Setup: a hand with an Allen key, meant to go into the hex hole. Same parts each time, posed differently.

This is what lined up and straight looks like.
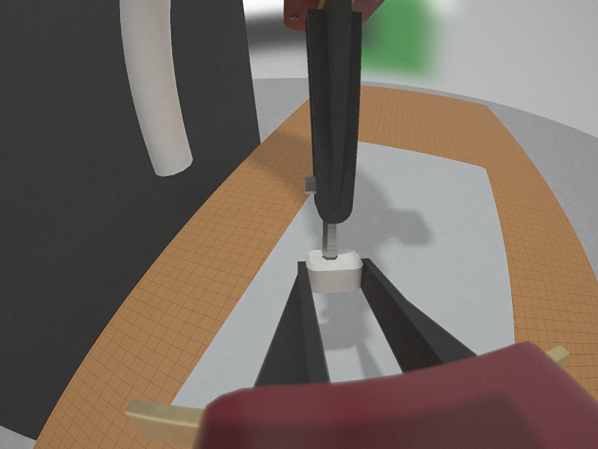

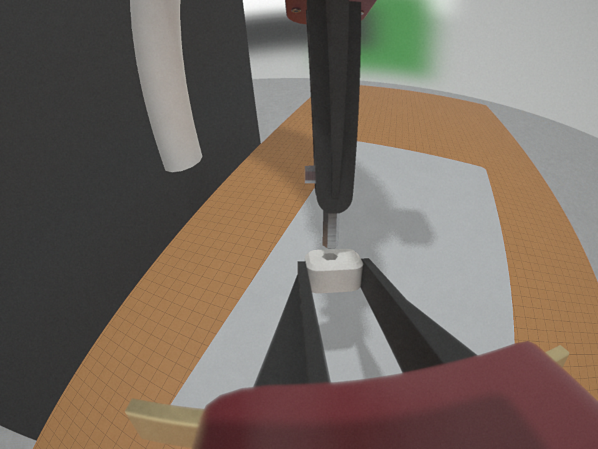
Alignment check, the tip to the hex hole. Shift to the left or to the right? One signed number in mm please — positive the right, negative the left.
0
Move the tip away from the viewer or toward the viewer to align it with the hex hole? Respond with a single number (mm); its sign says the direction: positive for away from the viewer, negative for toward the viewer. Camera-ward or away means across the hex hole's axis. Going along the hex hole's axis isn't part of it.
0
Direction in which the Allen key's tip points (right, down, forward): [0.01, 0.93, 0.36]
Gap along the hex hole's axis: 6 mm

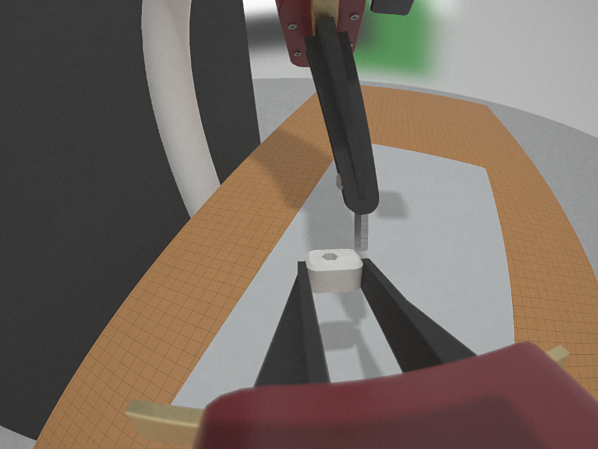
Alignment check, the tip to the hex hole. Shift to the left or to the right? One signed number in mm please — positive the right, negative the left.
-17
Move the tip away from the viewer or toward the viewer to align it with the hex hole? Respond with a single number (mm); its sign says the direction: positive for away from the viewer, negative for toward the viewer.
-9
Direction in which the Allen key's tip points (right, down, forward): [0.03, 0.98, 0.17]
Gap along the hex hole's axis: 1 mm

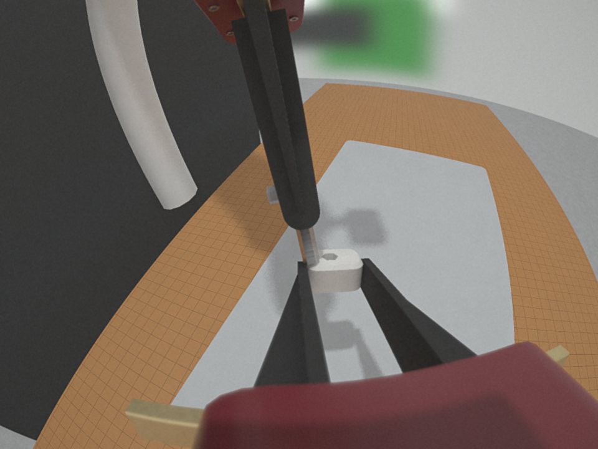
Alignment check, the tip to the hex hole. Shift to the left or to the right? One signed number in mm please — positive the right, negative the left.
10
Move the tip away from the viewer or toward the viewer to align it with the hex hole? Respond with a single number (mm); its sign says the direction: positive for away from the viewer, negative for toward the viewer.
8
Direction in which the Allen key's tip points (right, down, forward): [0.20, 0.93, 0.32]
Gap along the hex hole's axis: 1 mm

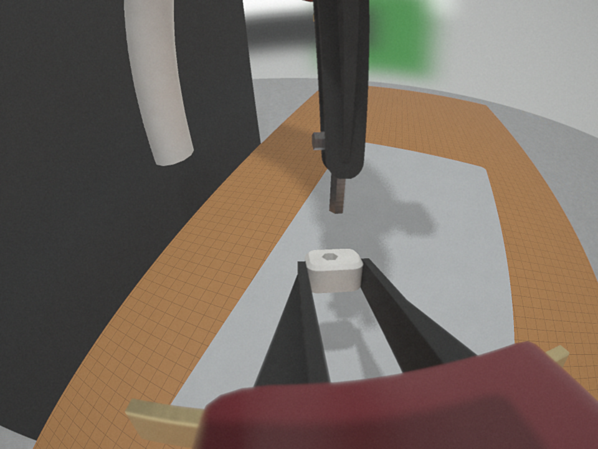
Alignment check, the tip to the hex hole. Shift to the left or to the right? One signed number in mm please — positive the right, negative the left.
-3
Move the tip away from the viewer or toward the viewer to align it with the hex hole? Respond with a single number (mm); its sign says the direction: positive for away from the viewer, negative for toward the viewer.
-7
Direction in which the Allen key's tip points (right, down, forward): [0.00, 0.84, 0.54]
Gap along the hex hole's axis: 24 mm

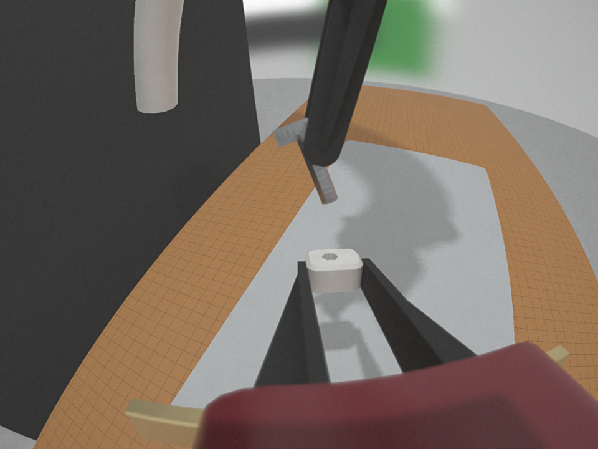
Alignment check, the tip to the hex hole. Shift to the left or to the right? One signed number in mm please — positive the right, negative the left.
1
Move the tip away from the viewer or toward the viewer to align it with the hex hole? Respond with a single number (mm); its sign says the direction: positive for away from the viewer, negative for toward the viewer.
1
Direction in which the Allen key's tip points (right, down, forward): [0.37, 0.90, 0.24]
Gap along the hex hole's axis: 31 mm

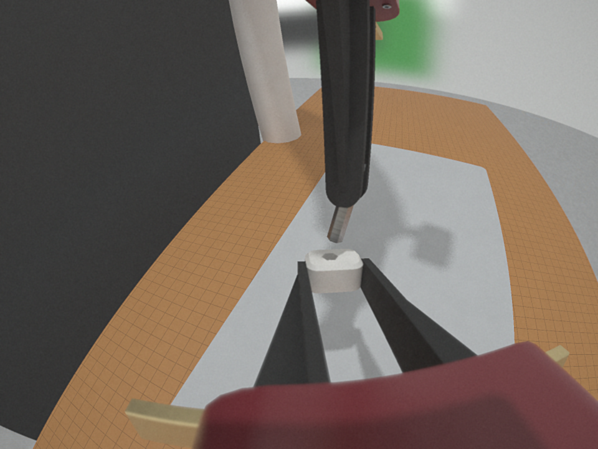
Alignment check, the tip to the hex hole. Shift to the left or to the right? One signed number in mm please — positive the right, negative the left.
-2
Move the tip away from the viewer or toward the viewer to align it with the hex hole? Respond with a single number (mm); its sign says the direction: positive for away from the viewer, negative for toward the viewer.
0
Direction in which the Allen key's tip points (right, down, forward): [-0.23, 0.91, 0.34]
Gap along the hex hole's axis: 10 mm

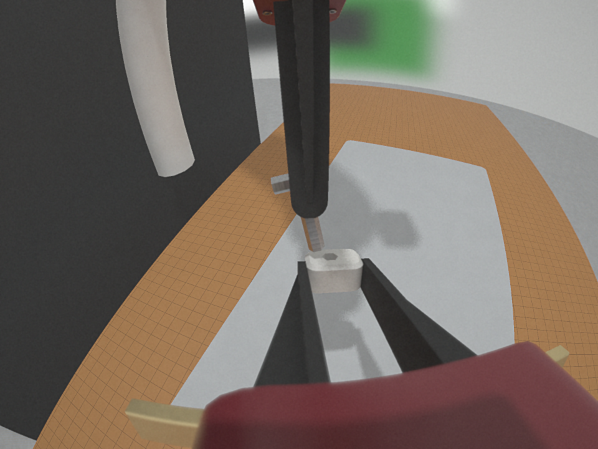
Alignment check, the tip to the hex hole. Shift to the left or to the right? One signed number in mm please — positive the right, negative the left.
7
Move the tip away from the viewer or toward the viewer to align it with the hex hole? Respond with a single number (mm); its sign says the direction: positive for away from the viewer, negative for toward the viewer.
1
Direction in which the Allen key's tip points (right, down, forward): [0.23, 0.89, 0.39]
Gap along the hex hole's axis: 5 mm
